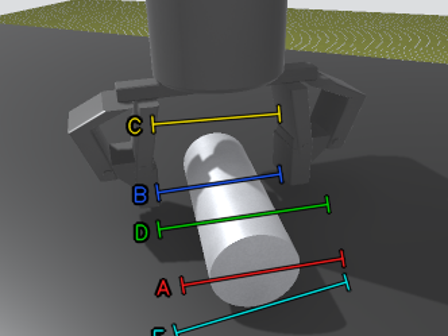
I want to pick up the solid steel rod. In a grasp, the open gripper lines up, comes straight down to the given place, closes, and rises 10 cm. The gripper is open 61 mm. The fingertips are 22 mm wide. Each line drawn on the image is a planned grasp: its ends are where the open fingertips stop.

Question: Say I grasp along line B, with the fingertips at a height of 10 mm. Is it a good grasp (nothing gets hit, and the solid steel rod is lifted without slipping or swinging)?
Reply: Yes.
